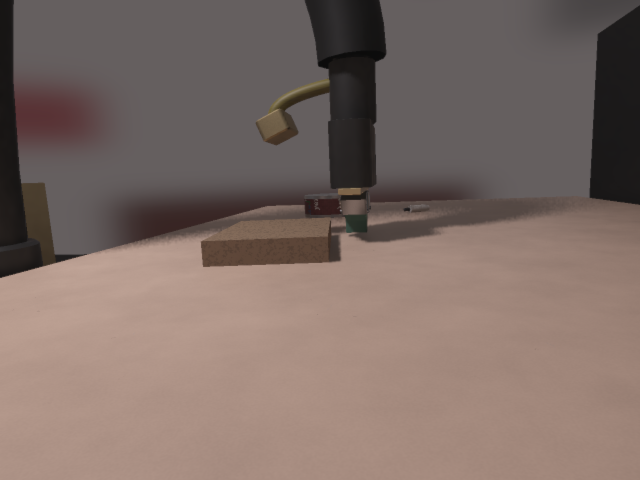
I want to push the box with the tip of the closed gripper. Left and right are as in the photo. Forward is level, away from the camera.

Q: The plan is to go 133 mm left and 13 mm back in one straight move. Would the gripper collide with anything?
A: Yes
